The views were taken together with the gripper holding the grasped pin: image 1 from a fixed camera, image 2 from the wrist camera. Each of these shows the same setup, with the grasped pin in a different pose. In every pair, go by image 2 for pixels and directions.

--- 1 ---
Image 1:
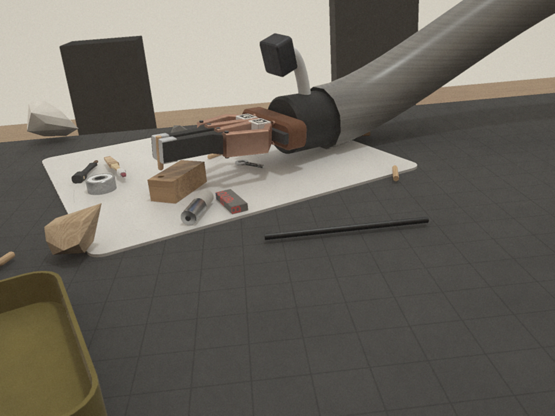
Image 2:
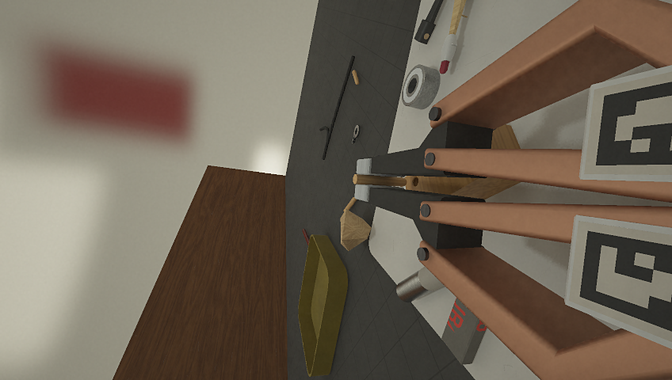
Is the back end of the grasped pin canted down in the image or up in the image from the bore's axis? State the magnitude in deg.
3.8° down

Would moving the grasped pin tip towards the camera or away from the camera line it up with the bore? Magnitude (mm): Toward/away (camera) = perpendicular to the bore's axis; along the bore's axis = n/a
0.5 mm away

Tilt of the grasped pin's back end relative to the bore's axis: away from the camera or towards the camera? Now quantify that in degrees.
3.6° towards

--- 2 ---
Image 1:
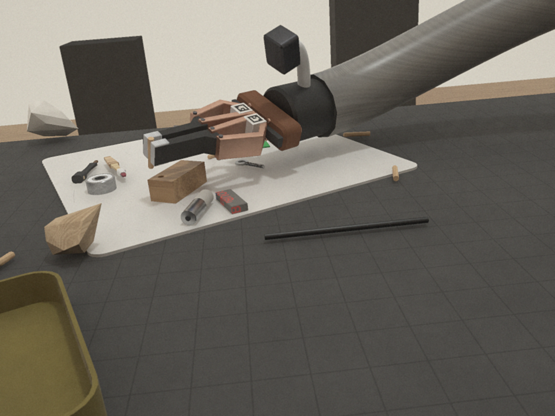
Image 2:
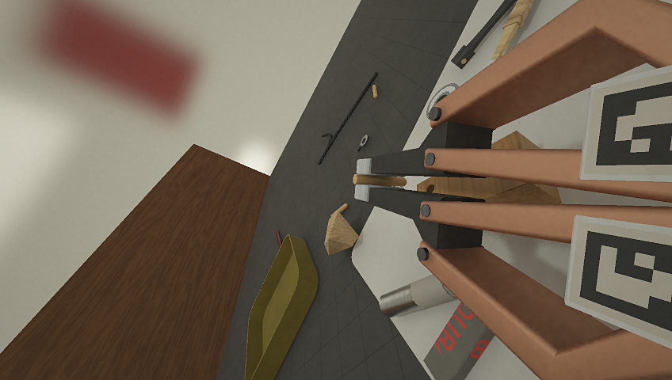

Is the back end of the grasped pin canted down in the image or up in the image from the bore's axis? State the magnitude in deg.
19.5° down

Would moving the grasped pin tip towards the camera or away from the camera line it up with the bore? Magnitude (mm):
8.7 mm towards
